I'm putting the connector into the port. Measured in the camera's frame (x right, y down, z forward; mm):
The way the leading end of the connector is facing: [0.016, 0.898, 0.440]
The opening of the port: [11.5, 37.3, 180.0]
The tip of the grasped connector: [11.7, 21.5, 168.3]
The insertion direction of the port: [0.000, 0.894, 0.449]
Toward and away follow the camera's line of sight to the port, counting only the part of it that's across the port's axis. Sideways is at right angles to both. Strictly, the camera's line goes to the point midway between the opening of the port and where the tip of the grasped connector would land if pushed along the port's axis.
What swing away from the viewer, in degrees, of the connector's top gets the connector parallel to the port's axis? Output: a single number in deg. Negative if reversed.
-0.5
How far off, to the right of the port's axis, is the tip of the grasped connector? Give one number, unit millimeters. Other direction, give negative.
0.4
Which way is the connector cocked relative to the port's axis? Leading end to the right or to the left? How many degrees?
1.0° right
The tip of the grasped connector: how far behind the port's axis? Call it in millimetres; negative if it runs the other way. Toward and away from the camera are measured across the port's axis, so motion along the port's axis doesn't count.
-3.3
